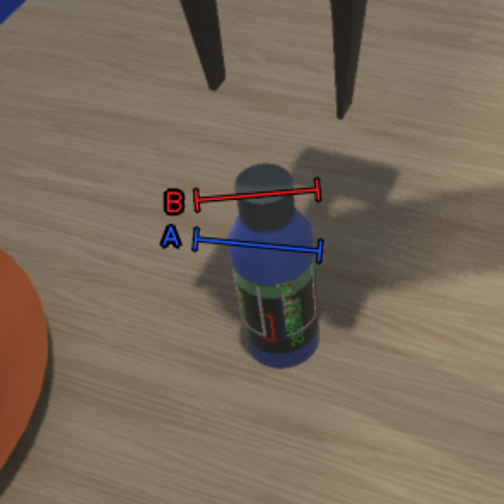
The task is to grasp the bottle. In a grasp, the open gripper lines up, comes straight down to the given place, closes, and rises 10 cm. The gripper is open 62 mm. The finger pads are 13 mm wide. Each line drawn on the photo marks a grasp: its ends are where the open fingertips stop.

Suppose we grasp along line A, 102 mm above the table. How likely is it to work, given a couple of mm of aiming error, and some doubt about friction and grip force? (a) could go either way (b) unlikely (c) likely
b
